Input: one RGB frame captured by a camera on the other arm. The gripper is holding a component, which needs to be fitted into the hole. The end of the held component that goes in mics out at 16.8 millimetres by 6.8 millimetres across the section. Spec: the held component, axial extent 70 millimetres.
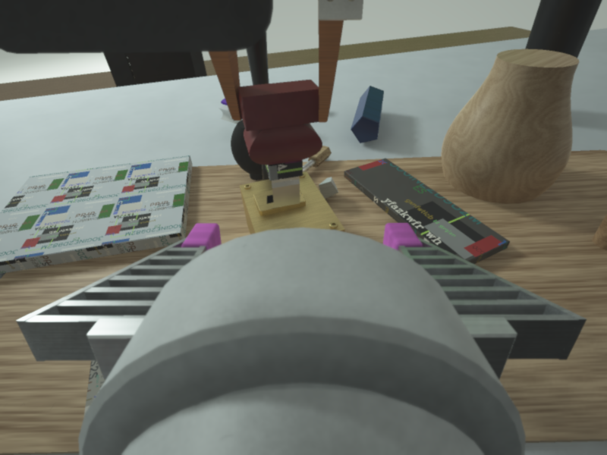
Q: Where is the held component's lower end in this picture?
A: (286, 202)

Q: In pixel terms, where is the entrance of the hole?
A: (279, 197)

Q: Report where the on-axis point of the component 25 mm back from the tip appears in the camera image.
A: (283, 168)

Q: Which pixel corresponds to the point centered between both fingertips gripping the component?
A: (280, 119)

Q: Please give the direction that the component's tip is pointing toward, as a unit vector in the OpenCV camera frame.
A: [0.02, 0.77, 0.64]

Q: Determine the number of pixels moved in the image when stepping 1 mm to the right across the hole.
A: 1.4

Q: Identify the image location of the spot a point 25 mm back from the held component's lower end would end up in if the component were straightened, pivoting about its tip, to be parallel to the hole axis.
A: (282, 168)

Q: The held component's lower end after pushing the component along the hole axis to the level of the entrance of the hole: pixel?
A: (287, 214)

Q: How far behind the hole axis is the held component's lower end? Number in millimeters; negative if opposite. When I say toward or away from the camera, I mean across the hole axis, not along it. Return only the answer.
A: -20.6

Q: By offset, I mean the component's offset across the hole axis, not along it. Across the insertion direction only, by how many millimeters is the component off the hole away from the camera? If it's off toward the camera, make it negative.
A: -20.6 mm
